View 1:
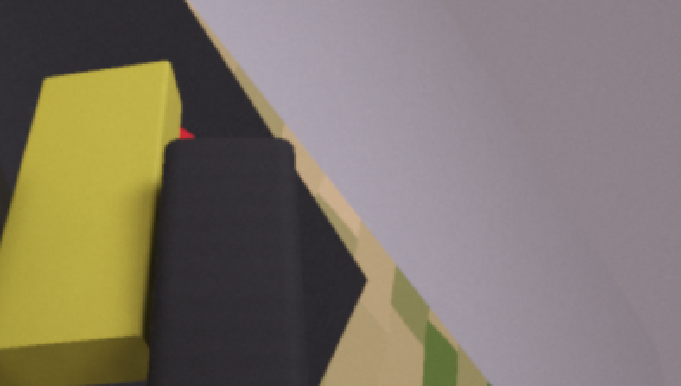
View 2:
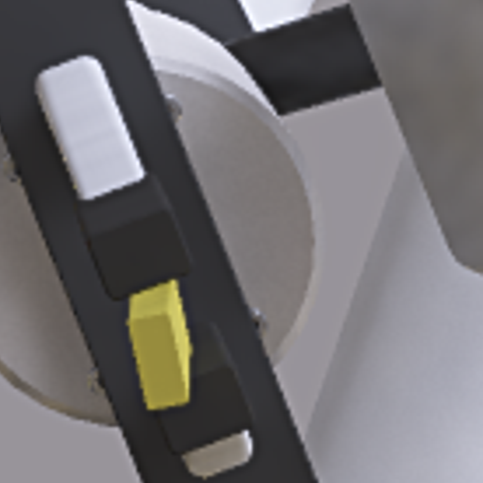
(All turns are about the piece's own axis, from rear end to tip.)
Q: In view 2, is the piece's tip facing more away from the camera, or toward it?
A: toward
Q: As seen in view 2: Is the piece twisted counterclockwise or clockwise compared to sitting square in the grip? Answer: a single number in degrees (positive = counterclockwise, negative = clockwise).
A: -9
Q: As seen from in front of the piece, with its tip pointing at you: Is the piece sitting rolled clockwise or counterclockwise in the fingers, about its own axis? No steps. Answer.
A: clockwise
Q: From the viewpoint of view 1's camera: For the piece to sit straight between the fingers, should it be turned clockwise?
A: yes
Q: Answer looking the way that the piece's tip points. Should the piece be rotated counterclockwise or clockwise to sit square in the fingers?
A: clockwise
